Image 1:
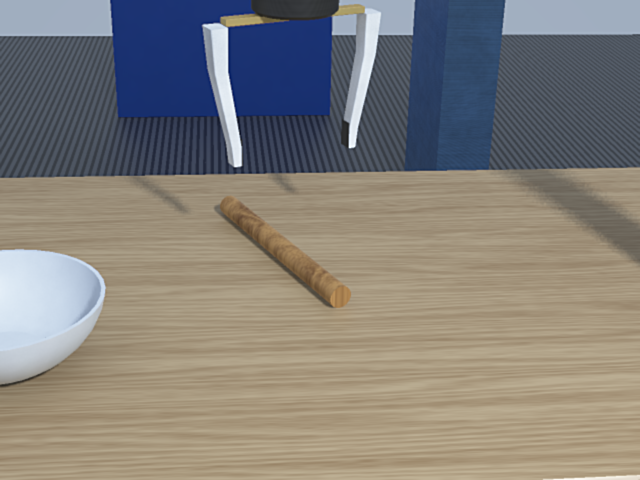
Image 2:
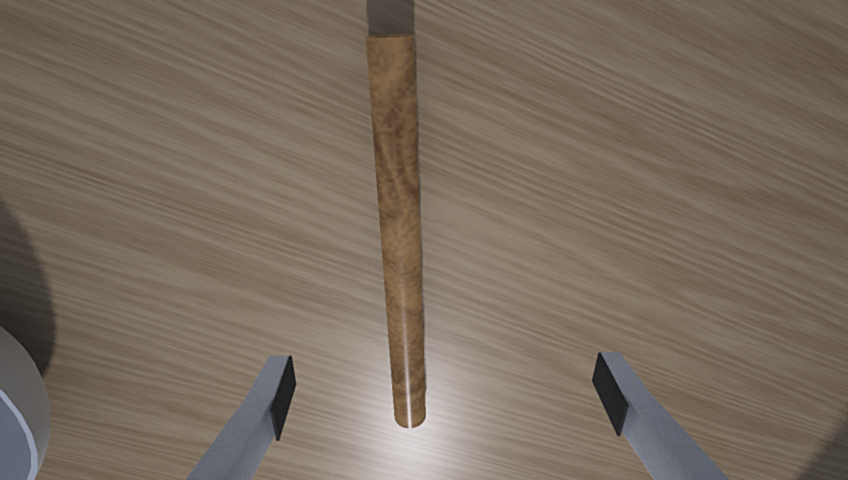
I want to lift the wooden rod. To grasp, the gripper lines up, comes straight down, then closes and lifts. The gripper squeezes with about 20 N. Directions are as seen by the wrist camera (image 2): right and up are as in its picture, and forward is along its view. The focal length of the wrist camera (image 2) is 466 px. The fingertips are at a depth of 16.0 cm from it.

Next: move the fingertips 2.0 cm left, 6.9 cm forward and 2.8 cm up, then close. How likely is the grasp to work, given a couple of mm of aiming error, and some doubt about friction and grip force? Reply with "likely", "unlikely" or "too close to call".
unlikely

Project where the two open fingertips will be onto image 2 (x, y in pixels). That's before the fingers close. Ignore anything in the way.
(292, 273) and (503, 271)

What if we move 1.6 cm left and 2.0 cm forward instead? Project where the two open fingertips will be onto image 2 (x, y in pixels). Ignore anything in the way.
(266, 355) and (534, 352)

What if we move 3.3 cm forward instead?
(316, 347) and (565, 344)

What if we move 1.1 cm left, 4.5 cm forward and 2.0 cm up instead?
(297, 294) and (532, 292)

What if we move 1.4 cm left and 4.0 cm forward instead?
(287, 343) and (527, 341)
